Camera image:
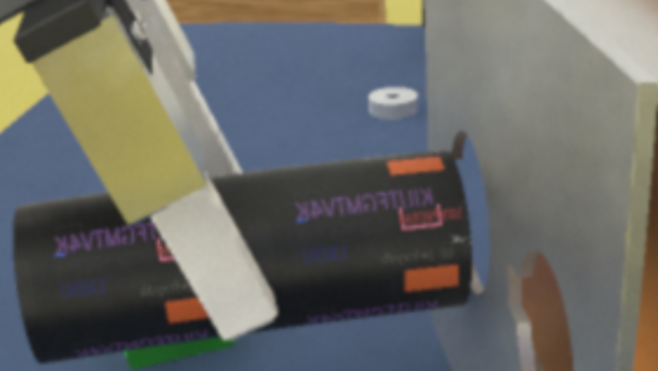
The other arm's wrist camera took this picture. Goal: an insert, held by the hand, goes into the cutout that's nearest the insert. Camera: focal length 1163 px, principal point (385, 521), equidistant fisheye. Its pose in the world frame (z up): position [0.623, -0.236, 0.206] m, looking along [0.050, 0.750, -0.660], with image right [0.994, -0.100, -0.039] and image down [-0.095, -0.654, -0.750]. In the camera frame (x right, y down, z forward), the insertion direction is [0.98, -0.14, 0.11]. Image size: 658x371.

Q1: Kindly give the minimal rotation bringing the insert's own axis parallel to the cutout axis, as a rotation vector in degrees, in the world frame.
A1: [0, 0, 0]
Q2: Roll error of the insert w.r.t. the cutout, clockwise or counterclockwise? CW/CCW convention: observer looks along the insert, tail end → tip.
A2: counterclockwise
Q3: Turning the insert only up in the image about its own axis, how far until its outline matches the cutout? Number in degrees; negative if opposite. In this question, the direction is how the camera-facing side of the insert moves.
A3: -5
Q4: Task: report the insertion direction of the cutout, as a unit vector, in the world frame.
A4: [1.00, 0.08, 0.00]
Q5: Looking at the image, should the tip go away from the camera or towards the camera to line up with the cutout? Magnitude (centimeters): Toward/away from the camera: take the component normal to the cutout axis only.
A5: Hard to tell from this view: probably between 1.6 cm towards and 0.4 cm towards. A closer look or another angle would help.
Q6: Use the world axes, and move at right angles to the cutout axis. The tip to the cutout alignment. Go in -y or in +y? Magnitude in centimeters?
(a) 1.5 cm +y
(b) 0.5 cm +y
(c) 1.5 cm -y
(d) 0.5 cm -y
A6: d
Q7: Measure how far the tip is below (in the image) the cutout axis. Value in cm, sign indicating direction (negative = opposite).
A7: 0.4
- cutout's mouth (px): (468, 212)
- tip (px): (453, 227)
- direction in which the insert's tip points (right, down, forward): [0.98, -0.14, 0.11]
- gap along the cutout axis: 0.3 cm
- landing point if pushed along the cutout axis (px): (463, 226)
